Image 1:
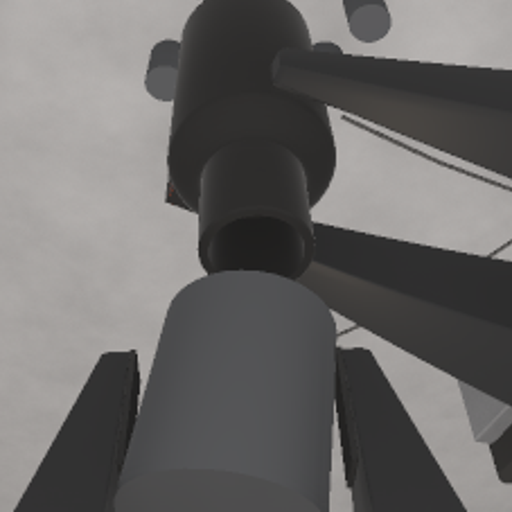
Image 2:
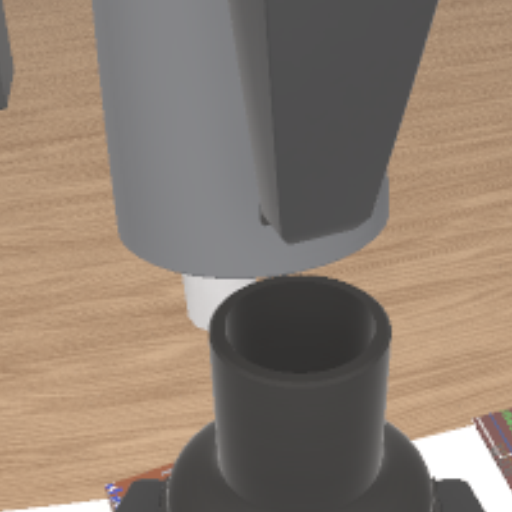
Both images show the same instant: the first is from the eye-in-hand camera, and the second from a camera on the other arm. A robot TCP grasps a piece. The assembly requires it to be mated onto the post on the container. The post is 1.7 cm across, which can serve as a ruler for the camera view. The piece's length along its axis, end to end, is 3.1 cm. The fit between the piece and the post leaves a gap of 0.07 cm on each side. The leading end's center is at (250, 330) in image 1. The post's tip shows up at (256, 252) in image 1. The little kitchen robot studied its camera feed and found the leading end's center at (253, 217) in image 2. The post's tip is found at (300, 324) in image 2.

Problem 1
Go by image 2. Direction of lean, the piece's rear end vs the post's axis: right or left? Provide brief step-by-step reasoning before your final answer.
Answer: Leading end at (253, 217)
10 mm back along its center line: (245, 105)
If it were straight, that would be at (250, 110)
The difference has a component of 5.6 px left
At about 12.34 px/mm, that's 5.6 / 12.34 = 0.5 mm
Its rear end leans asin(0.5 / 10) = 3° that way, so its leading end points right
=> Left
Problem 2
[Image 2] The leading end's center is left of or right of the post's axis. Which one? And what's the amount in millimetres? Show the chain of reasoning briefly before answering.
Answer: Leading end at (253, 217), post at (300, 324)
Gap along the axis ≈ 12.0 mm
Pushed straight on, it lands at (256, 327)
Its miss has a component of 43.4 px left
Scale that way ≈ 10.86 px/mm
Offset = 43.4 / 10.86 = 4.0 mm
=> 4.0 mm left
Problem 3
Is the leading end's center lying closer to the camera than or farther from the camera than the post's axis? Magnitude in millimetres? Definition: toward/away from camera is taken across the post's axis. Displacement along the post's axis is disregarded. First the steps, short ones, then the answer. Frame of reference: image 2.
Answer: Image 2: leading end at (253, 217), post at (300, 324)
Image 1: leading end at (250, 330), post at (256, 252)
Let g be the gap along the axis, d the offset away from image 2's camera, and s the offset to the right in image 2
s ≈ -4.0 mm
In image 2 it looks 9.1 mm out along the axis: 0.79 g + 0.62 d + 0.02 s = 9.1
In image 1 it looks -1.3 mm across the axis (right is positive): -0.91 d + 0.41 s = -1.3
Solving: g = 11.9 mm, d = -0.4 mm
=> 0.4 mm closer
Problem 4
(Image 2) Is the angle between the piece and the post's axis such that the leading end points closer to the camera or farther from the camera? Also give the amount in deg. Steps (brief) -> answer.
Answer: Leading end at (253, 217)
10 mm back along its center line: (245, 105)
If it were straight, that would be at (250, 110)
The difference has a component of 6.4 px farther from the camera
At about 5.06 px/mm, that's 6.4 / 5.06 = 1.3 mm
Its rear end leans asin(1.3 / 10) = 7° that way, so its leading end points closer to the camera
=> 7° closer
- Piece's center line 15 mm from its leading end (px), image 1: (237, 416)
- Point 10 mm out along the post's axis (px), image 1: (259, 300)
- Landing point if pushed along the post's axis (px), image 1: (248, 272)
